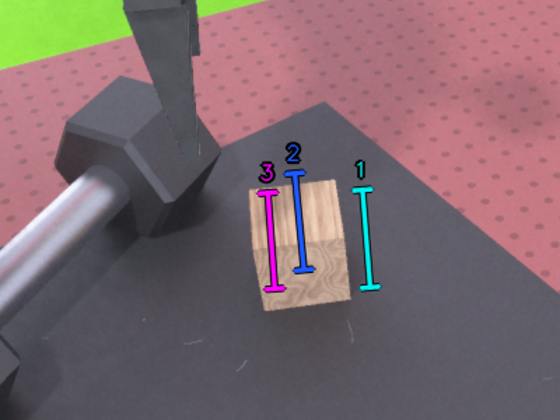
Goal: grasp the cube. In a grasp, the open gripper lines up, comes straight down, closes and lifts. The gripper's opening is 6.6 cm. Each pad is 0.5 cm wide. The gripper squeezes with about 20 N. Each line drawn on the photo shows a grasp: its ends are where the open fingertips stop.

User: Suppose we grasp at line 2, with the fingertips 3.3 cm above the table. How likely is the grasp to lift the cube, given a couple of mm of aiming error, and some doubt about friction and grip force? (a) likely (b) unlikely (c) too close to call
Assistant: a
